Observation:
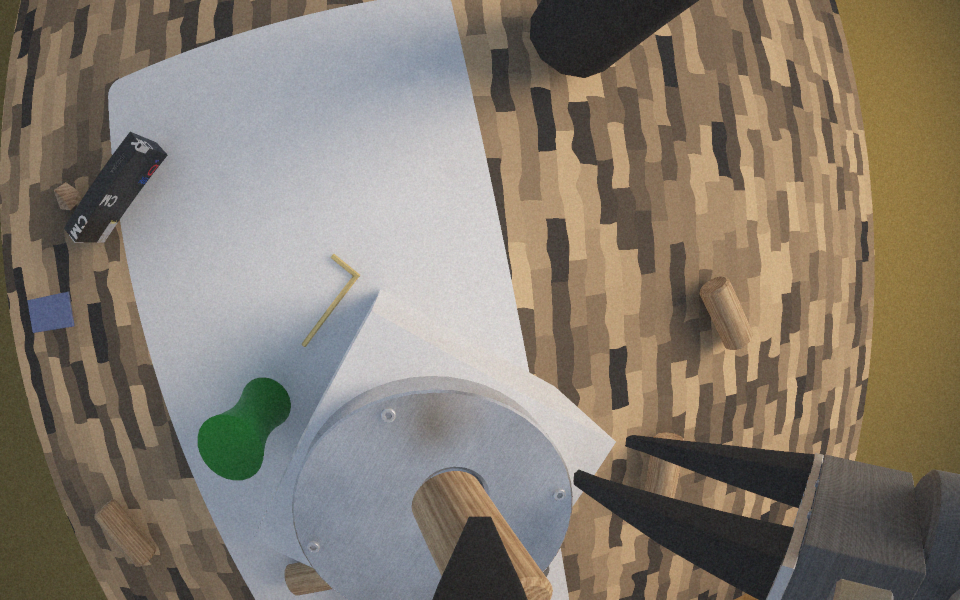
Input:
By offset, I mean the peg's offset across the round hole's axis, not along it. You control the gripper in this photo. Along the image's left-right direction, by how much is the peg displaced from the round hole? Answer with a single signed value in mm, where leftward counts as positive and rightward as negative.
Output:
+3.4 mm
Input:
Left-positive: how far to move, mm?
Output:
-3.4 mm
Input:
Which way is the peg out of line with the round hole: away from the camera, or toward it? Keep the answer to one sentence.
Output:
It is out of line toward the camera.
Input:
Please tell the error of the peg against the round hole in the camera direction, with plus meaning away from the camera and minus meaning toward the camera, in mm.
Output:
-24.2 mm
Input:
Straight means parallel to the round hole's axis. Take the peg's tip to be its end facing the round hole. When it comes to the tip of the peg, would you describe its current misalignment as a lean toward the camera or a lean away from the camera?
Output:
Toward
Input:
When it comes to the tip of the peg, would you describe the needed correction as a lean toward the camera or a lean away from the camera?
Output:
Away
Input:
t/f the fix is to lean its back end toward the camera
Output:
true
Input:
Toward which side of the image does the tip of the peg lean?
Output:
Left
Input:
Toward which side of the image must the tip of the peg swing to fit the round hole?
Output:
Right
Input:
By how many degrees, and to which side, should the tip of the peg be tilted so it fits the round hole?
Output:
11° to the right
